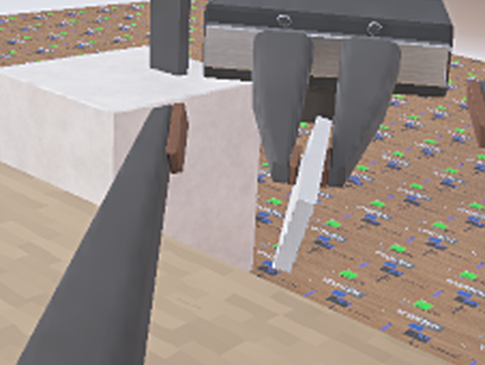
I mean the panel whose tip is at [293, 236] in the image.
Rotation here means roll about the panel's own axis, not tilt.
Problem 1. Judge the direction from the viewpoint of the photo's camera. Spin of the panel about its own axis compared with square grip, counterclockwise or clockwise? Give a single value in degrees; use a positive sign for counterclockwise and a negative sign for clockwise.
-15

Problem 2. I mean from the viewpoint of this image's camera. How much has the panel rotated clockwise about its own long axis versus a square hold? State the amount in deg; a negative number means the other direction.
15

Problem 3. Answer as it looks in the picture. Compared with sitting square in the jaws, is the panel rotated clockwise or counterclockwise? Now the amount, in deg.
Clockwise, 15 deg

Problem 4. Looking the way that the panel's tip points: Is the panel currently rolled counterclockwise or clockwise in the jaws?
Counterclockwise
